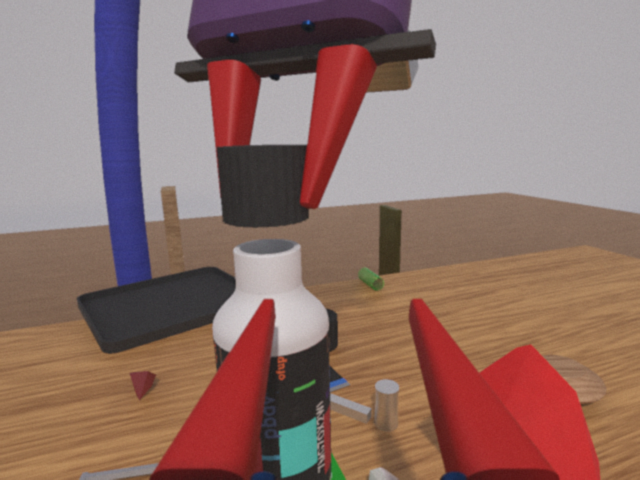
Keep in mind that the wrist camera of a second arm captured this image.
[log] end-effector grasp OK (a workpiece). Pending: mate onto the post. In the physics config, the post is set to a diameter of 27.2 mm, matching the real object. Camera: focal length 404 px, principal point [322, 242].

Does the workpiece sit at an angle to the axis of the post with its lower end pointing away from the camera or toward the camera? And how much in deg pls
0 degrees
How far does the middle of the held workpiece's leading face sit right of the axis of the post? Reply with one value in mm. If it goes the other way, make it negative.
0.3
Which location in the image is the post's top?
[267, 246]
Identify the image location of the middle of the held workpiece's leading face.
[266, 218]
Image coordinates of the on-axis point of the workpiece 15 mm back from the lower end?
[264, 180]
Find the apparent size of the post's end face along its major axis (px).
64
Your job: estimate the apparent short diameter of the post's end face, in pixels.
17
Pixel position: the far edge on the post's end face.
[266, 238]
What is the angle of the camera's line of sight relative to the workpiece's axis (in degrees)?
79
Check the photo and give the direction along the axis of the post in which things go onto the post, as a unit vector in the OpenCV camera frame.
[0.02, 0.97, 0.26]
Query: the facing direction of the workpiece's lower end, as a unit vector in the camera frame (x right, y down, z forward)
[0.02, 0.97, 0.26]
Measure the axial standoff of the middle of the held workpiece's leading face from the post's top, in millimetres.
11.7
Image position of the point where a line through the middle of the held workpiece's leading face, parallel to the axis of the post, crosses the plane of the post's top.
[268, 246]
